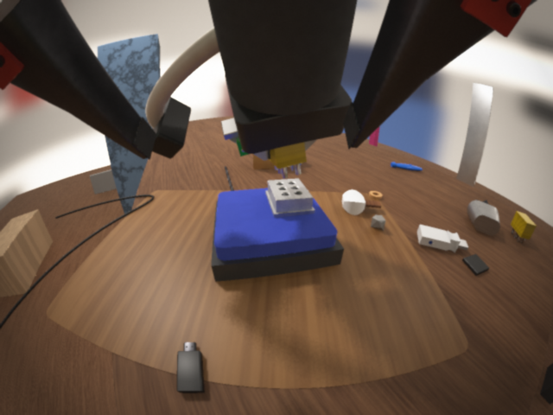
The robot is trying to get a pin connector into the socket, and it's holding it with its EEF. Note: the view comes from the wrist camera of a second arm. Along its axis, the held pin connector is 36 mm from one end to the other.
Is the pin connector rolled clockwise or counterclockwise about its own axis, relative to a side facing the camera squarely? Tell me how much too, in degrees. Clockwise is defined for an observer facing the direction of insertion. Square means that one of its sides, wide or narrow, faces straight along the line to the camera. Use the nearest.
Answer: counterclockwise, 15°
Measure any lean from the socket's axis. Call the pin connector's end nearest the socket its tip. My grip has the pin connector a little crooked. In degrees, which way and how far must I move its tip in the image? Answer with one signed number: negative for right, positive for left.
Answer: 10°
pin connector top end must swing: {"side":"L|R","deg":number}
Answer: {"side":"R","deg":10}
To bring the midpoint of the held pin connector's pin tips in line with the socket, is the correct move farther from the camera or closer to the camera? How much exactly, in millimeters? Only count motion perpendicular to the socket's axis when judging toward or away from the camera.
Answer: Hard to tell from this view: somewhere between 3.0 mm closer and 7.0 mm farther. I'd look again from closer, or from another side.
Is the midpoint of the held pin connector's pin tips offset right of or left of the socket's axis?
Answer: left
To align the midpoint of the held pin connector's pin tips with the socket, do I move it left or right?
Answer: right
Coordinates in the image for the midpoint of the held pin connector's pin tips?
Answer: (287, 171)
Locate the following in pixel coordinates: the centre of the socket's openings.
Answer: (288, 188)
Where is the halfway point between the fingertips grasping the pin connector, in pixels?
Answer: (284, 152)
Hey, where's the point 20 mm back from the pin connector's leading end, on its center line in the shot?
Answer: (283, 150)
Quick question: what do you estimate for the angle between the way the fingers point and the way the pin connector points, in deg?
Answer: 37°
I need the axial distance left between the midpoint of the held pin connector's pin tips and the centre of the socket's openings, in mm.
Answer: 17.8 mm
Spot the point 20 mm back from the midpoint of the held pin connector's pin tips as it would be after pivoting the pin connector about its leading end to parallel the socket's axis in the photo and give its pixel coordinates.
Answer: (287, 149)
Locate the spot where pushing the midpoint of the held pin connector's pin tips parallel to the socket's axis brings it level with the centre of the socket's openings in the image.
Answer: (286, 189)
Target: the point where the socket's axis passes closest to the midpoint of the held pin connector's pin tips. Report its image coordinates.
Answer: (289, 170)
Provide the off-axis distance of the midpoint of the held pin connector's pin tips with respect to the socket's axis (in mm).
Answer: 3.4 mm
